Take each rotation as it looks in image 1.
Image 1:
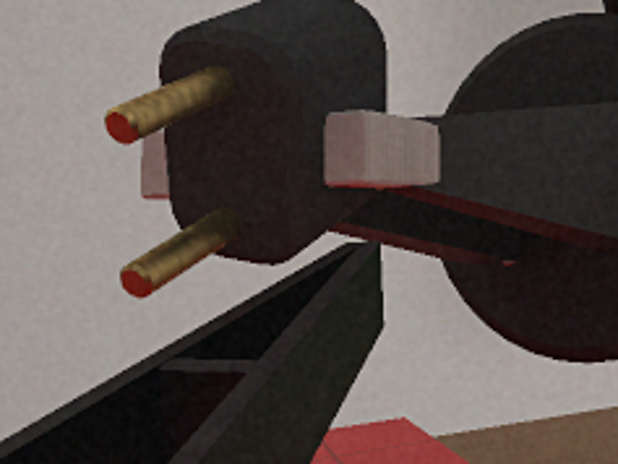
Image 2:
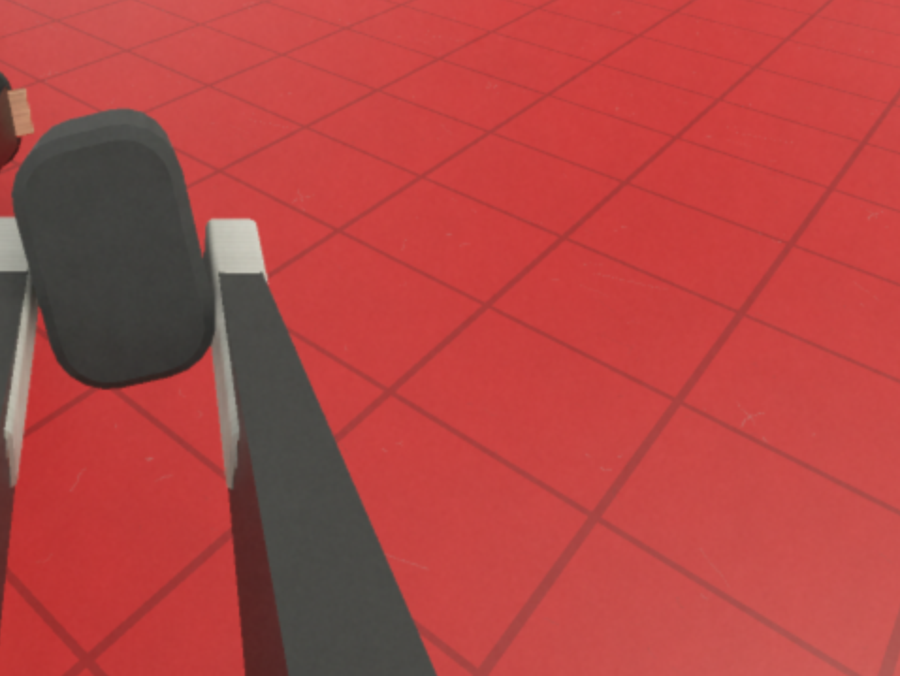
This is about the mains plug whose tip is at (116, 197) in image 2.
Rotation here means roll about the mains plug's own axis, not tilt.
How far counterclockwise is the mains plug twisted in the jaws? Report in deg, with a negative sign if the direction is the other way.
-14
